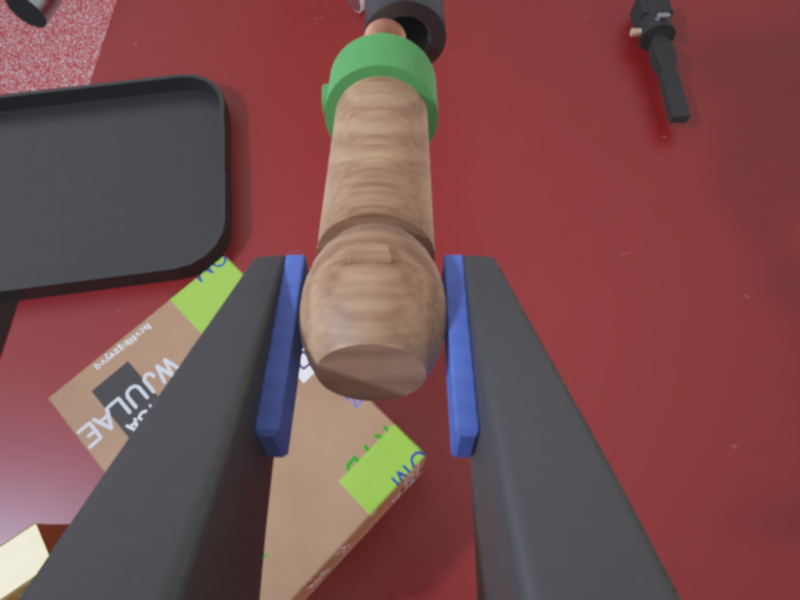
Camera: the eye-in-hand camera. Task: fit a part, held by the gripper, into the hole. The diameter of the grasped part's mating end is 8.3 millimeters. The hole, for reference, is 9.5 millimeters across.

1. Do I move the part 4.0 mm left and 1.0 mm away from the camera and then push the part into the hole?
No. That move goes the wrong way. Tilt the part's rear end 13° away from the camera, pivoting on its tip. Move the part 4.0 mm right and 1.0 mm away from the camera. Then push it straight in.
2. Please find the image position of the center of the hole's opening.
(405, 39)
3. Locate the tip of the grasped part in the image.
(384, 39)
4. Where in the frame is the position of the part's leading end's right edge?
(405, 39)
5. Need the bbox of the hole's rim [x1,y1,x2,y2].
[381, 18, 428, 59]
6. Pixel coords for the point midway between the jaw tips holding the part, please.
(375, 268)
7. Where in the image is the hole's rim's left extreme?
(381, 39)
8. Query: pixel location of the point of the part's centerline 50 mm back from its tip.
(377, 211)
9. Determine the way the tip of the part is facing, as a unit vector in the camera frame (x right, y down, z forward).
[0.00, -0.78, 0.63]
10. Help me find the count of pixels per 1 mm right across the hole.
5.0
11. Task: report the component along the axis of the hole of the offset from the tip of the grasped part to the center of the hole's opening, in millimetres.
1.0 mm
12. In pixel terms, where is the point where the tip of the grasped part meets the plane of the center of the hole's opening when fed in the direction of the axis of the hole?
(384, 35)
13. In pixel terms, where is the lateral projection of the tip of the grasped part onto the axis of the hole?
(405, 43)
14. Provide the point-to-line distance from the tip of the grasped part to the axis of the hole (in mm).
4.1 mm
